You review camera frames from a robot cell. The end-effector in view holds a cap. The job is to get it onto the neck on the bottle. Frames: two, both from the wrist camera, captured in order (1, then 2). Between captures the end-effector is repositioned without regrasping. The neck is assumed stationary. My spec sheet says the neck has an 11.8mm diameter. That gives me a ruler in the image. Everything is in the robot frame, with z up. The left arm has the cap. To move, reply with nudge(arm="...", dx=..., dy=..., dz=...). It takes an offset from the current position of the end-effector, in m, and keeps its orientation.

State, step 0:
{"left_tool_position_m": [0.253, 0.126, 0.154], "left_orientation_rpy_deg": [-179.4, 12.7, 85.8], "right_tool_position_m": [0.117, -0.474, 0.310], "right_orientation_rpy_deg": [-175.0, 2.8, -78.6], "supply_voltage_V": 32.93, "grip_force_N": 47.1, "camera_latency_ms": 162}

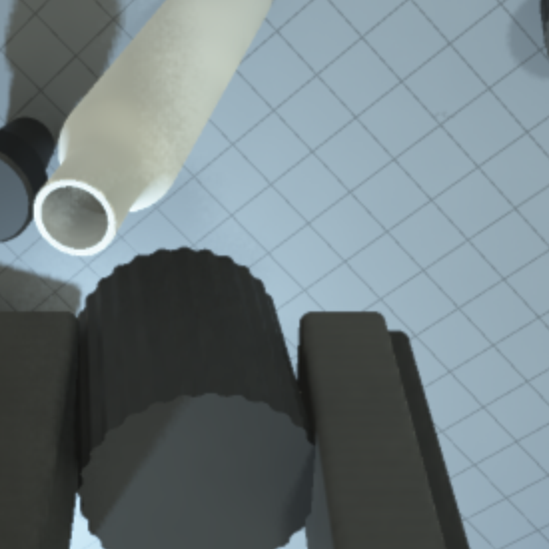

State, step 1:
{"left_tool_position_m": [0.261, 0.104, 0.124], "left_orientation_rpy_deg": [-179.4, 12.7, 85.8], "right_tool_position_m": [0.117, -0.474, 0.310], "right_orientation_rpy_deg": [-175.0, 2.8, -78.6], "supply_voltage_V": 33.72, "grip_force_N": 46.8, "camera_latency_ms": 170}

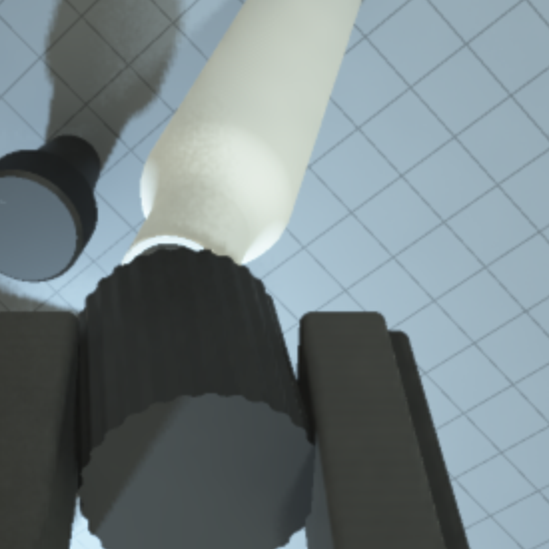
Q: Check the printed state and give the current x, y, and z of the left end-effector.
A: [0.261, 0.104, 0.124]
